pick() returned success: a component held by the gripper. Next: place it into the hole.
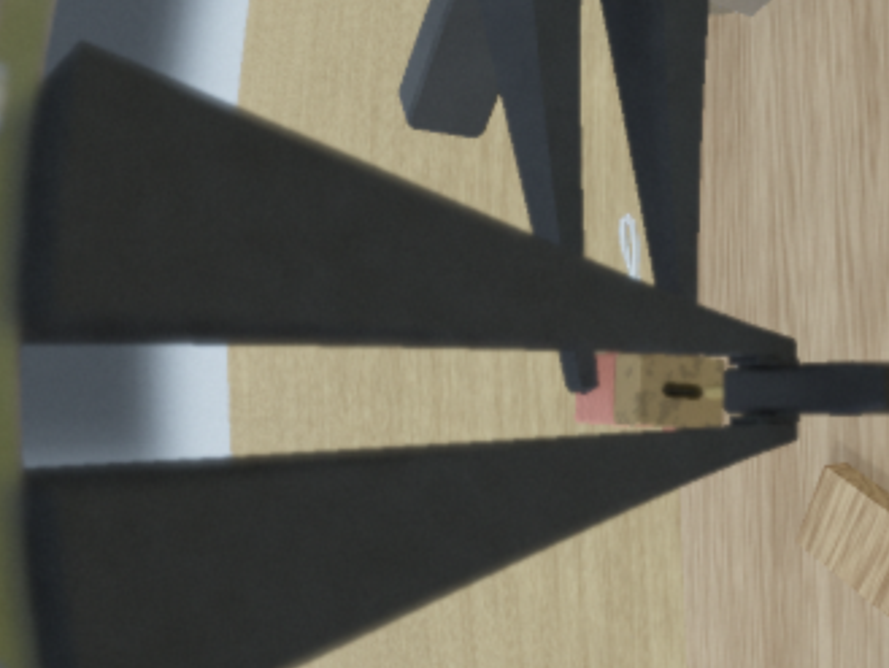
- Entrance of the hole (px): (682,390)
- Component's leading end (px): (723,391)
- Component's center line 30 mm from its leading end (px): (845,388)
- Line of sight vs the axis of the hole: 34 deg
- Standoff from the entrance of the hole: 9.2 mm
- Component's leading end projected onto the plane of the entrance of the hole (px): (692,392)
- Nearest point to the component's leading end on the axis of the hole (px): (713,390)
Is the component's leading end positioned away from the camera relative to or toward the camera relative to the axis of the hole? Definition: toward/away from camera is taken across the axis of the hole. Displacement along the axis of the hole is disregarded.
Away
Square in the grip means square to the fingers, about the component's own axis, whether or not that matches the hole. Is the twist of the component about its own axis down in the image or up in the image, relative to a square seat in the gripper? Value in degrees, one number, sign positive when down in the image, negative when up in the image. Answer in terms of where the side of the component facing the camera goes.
-1
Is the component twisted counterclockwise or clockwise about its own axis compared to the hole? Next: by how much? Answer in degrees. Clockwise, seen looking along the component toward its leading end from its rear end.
Counterclockwise, 4 deg
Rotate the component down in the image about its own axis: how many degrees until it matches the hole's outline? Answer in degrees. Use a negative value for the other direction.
-4
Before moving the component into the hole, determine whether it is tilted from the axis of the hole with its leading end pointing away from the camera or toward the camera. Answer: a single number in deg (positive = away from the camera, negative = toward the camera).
0
